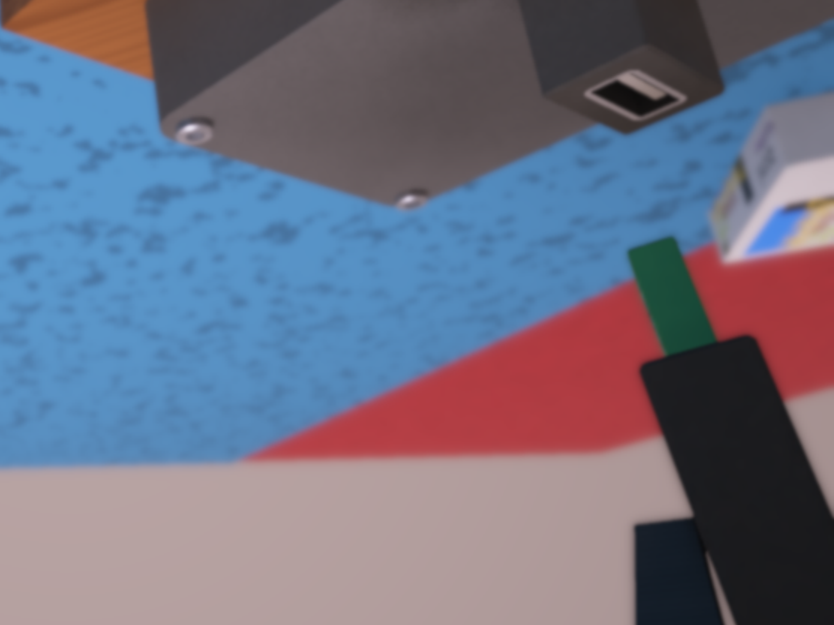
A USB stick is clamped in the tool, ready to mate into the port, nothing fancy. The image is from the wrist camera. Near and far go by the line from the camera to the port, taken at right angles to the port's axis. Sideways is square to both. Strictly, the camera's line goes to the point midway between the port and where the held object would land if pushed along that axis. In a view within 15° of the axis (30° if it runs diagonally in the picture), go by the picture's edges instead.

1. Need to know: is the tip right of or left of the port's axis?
Left

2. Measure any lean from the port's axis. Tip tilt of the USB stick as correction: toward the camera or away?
As correction, the tip should be tilted 2° toward the camera.

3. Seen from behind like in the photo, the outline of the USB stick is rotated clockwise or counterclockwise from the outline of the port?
clockwise

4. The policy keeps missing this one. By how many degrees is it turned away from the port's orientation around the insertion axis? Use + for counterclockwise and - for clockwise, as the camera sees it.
-22°

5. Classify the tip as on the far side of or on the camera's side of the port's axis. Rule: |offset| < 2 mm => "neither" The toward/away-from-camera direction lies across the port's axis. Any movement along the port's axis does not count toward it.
Camera's side

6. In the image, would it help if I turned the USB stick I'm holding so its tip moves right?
Yes

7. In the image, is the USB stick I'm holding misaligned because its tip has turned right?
No

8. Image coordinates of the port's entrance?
(635, 95)

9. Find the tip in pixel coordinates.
(653, 260)

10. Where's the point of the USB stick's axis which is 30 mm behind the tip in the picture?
(769, 545)

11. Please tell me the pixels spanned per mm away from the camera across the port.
3.5

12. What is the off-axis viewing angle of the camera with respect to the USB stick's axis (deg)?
71°

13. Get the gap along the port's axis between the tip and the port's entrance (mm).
22.2 mm

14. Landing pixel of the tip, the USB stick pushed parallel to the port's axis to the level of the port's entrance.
(602, 74)
